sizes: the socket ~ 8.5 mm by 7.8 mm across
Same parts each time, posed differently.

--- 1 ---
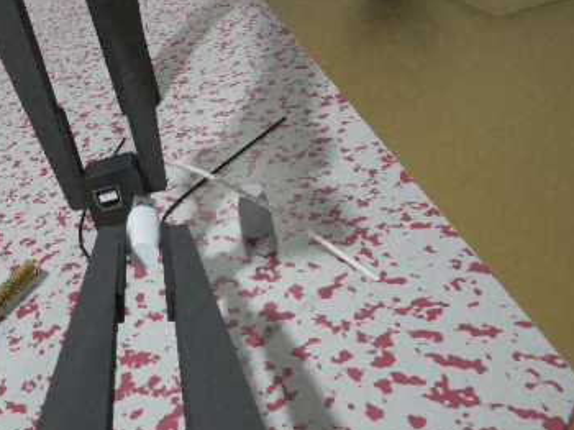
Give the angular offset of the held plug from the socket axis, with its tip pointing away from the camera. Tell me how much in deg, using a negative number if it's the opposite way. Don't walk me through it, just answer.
0.0

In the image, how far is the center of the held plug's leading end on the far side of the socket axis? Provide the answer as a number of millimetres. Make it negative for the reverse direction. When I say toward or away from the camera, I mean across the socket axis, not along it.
2.3

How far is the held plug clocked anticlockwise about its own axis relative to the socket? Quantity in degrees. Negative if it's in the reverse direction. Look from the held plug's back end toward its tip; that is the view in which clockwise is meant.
-31.5

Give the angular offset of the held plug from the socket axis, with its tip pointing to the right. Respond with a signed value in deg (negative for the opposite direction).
0.0

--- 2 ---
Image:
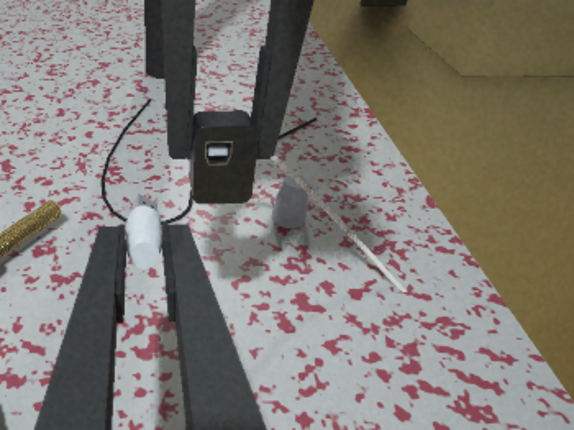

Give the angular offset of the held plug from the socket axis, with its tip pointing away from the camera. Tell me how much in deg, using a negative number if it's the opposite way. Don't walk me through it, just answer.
3.1

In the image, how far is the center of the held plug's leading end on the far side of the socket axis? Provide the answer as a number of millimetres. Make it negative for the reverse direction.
14.4

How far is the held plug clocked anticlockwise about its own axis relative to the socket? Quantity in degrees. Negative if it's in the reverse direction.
-31.0

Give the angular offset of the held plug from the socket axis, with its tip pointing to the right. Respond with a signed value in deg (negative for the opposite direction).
-0.6

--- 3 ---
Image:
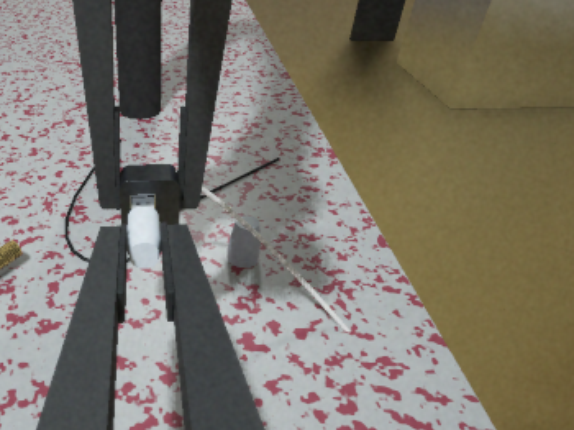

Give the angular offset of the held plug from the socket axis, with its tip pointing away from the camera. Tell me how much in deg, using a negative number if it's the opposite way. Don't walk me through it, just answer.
0.0

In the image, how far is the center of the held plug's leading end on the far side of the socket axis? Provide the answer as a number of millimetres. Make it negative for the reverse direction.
0.1

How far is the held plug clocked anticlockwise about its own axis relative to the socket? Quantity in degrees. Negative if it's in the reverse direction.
0.0

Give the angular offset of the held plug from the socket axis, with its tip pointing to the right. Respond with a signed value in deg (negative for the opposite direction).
0.0

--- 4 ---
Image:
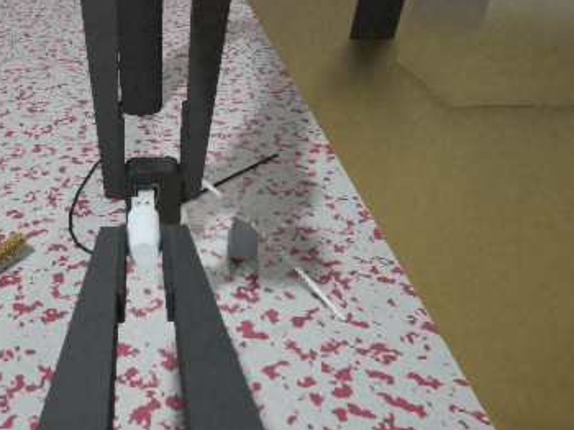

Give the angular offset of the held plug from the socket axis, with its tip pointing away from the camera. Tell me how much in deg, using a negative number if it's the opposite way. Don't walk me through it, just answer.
-0.3

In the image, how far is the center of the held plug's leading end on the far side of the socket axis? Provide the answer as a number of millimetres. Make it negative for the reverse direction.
-0.8

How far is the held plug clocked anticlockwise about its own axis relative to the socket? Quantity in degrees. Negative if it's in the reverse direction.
-0.1

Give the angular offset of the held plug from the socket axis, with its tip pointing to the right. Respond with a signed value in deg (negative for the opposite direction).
0.0

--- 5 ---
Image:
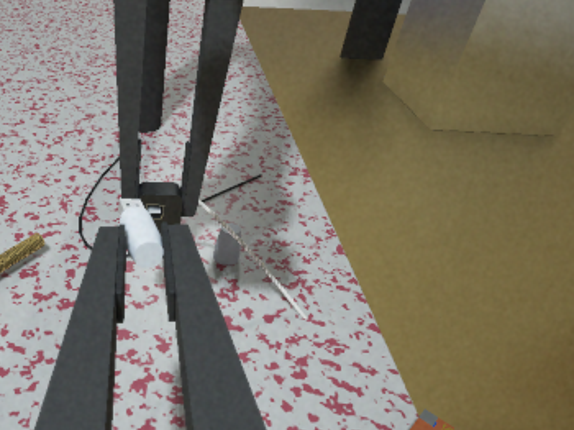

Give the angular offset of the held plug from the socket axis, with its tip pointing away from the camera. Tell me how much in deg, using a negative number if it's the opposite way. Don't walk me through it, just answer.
0.5

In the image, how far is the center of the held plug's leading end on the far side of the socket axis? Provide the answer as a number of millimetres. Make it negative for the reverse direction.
-31.8

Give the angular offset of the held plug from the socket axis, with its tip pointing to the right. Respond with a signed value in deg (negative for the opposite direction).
-11.0

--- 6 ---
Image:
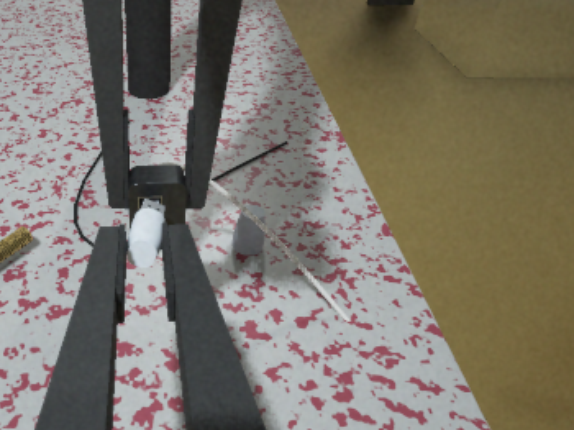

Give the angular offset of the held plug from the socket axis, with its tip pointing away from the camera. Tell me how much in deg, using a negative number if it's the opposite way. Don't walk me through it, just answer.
7.4

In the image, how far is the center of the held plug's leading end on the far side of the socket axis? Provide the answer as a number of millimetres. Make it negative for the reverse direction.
-2.1

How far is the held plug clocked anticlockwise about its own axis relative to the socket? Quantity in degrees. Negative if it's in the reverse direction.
-22.2

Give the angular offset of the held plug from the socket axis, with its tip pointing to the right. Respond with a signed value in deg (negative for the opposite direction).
5.3

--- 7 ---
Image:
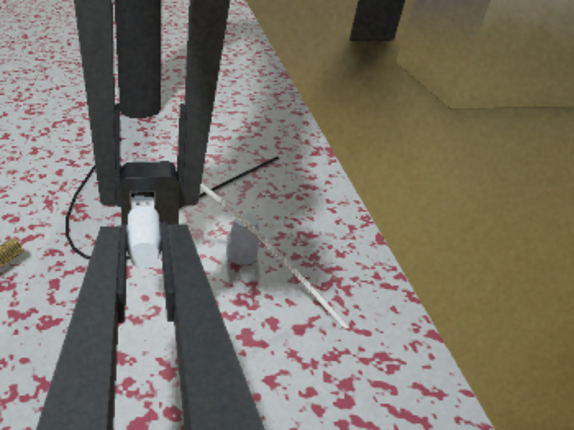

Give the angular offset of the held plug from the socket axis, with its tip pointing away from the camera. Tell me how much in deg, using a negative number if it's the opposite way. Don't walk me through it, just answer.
0.0

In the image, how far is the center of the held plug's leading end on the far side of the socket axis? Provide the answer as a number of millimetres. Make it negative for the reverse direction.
0.0

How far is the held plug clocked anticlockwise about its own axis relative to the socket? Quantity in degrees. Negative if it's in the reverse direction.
0.0

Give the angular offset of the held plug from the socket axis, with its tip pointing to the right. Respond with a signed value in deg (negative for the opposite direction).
0.0
